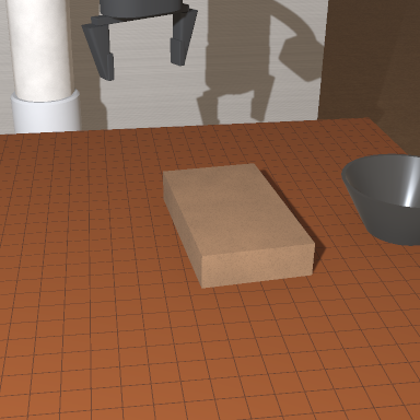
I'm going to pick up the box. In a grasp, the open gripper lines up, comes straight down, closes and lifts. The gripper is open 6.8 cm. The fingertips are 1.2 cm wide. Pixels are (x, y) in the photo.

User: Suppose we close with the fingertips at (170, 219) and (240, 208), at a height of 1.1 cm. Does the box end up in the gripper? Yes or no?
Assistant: No
